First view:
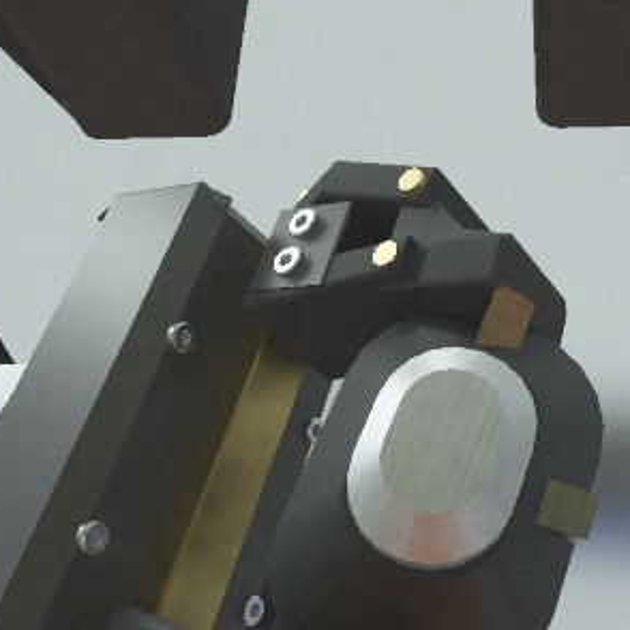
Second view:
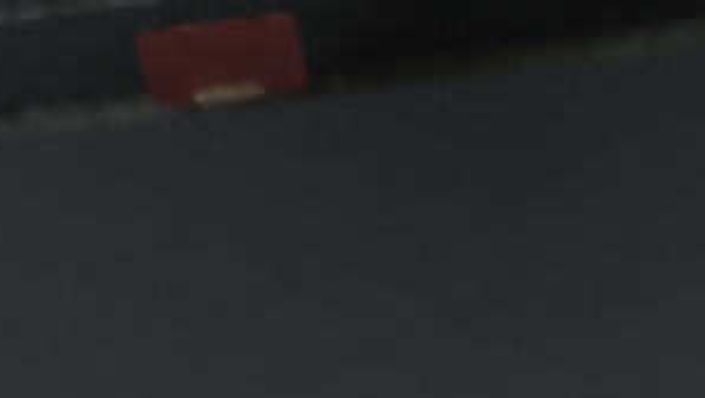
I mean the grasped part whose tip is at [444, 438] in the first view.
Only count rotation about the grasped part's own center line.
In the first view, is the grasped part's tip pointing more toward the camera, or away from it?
Toward

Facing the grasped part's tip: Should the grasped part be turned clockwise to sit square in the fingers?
No

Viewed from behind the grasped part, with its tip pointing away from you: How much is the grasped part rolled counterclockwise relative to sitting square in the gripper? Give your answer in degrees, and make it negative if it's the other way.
6
